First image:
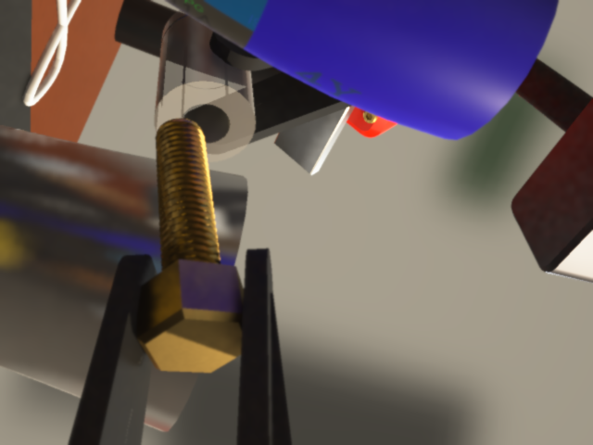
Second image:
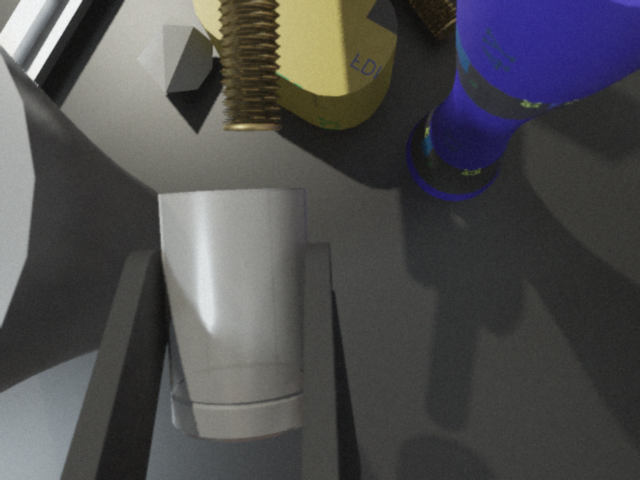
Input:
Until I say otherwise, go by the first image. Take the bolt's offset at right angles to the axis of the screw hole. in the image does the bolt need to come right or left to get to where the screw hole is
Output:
right
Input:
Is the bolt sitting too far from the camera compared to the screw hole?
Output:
No
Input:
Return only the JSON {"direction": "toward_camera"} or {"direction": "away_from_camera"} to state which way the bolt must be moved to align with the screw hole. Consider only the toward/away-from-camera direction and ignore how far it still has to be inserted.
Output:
{"direction": "away_from_camera"}
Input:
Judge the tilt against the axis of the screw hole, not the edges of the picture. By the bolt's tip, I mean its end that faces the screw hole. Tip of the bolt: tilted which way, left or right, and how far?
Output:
5° to the left
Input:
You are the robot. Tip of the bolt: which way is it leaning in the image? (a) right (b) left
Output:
b
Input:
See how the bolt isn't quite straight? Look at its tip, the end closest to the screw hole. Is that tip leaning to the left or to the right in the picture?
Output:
Left
